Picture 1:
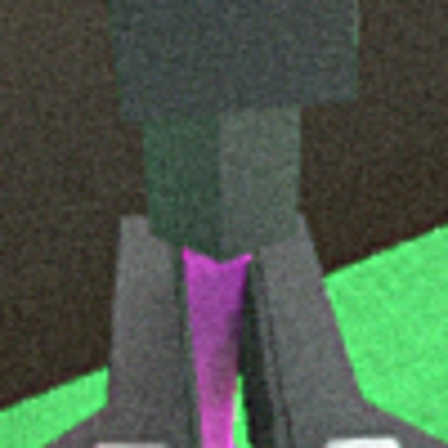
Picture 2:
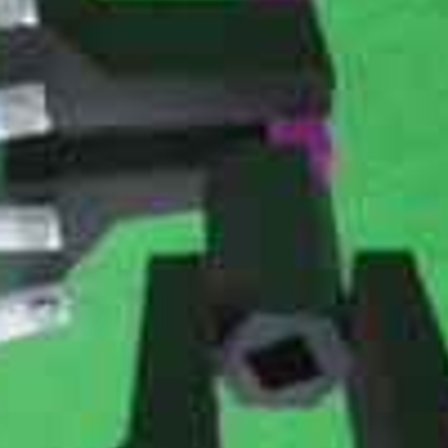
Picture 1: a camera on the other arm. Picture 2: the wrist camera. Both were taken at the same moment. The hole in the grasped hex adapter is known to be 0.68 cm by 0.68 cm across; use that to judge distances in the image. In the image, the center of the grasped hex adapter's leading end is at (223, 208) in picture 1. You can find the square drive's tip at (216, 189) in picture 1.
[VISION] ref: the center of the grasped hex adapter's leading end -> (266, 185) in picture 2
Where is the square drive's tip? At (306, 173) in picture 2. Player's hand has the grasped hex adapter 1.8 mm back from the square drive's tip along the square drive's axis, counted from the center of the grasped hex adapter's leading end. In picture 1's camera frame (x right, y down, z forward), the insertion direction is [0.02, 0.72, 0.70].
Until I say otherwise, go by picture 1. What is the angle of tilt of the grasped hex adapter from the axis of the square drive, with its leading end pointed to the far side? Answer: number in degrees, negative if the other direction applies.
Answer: 2
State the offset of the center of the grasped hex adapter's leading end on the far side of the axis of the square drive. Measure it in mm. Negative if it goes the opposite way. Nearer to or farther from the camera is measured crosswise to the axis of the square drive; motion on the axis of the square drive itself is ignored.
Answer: -5.0
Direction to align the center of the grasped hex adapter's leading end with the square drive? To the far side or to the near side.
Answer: far side
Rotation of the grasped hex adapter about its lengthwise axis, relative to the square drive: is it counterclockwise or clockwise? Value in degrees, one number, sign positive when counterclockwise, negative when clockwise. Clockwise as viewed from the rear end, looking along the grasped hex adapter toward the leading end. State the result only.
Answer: 24
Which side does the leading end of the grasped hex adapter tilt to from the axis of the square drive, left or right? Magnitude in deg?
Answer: right, 3°
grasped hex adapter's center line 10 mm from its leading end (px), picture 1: (222, 126)
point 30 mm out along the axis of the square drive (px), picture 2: (336, 356)
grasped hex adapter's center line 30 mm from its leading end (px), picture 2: (283, 359)
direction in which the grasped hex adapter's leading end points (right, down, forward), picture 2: [-0.04, -0.66, 0.75]
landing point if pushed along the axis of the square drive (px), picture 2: (265, 175)
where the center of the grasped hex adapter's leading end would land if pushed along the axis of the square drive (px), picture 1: (222, 223)
